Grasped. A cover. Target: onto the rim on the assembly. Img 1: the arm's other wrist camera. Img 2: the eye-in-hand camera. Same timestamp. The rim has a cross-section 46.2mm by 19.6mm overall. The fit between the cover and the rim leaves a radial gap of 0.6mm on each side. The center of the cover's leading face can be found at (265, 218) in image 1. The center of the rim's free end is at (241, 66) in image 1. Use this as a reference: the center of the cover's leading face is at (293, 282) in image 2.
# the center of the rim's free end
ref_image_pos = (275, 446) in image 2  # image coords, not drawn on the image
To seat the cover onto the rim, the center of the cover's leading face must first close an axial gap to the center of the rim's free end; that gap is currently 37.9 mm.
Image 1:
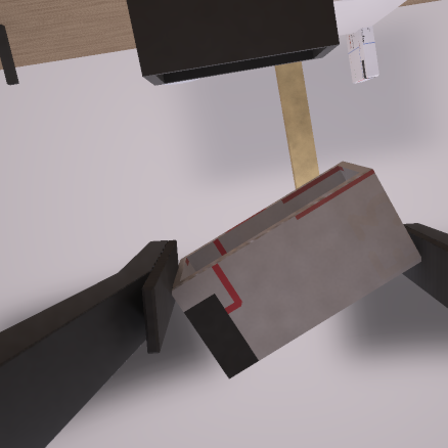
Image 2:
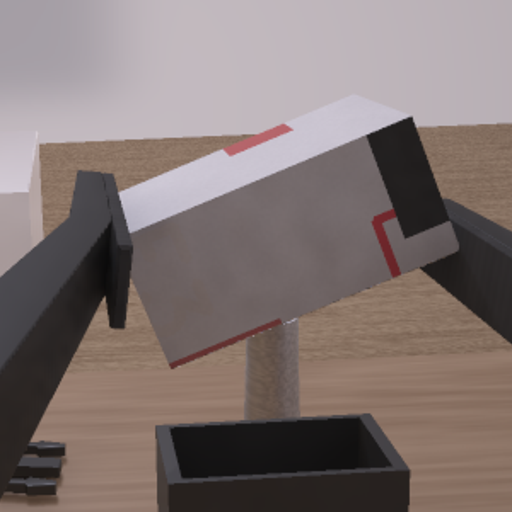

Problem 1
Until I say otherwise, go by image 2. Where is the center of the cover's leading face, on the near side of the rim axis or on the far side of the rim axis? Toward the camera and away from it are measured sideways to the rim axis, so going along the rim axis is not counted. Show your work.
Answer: Image 2: leading end at (293, 282), rim at (275, 446)
Image 1: leading end at (265, 218), rim at (241, 66)
Let g be the gap along the axis, d the offset away from image 2's camera, and s the offset to the right in image 2
s ≈ 3.2 mm
In image 2 it looks 28.1 mm out along the axis: 0.84 g + 0.54 d - 0.01 s = 28.1
In image 1 it looks 36.5 mm out along the axis: 0.99 g + 0.12 d - 0.04 s = 36.5
Solving: g = 37.8 mm, d = -6.7 mm
Final answer: near side
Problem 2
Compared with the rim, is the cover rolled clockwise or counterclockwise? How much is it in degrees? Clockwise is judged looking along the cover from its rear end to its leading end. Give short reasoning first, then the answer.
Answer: Across its leading end, its midline runs from (161, 337) to (426, 228)
Matched to the rim, that would run from (161, 337) to (426, 228)
So it's rolled about 0°
Final answer: 0°
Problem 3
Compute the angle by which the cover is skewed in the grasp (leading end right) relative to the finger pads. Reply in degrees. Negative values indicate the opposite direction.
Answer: +28
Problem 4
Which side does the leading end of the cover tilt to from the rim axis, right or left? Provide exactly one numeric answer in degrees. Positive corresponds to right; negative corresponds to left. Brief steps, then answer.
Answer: Leading end at (293, 282)
20 mm back along its center line: (254, 186)
If it were straight, that would be at (293, 177)
The difference has a component of 39.4 px left
At about 5.71 px/mm, that's 39.4 / 5.71 = 6.9 mm
Its rear end leans asin(6.9 / 20) = 20° that way, so its leading end points right
Final answer: +20
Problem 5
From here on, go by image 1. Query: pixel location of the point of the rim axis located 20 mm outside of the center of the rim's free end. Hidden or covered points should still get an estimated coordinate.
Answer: (255, 145)
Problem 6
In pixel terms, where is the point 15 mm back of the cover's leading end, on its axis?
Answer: (296, 267)
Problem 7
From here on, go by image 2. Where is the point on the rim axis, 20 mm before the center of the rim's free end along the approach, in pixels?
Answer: (275, 353)
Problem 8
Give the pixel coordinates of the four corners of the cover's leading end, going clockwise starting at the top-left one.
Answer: (153, 308), (396, 208), (461, 251), (171, 370)
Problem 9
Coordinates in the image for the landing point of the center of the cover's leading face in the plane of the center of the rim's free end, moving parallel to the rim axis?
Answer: (292, 469)
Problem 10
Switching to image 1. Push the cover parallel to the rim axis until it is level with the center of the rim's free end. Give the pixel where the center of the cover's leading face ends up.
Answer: (237, 62)
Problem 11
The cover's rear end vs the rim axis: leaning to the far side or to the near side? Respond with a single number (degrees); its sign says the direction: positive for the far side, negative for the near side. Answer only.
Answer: +2
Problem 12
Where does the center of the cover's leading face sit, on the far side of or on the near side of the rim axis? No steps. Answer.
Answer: near side
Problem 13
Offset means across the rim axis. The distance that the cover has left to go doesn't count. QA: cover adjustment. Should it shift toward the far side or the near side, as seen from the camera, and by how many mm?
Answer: Far side, 7.7 mm
